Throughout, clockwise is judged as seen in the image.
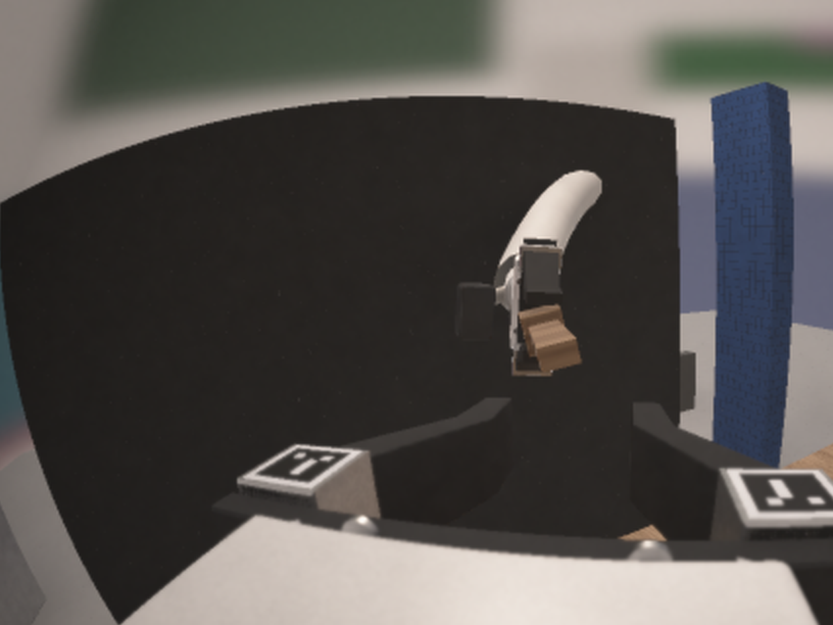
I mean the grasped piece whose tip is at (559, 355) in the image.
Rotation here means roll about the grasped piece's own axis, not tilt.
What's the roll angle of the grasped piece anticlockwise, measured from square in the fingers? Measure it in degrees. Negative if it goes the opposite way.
17
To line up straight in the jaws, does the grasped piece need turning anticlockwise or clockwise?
Clockwise
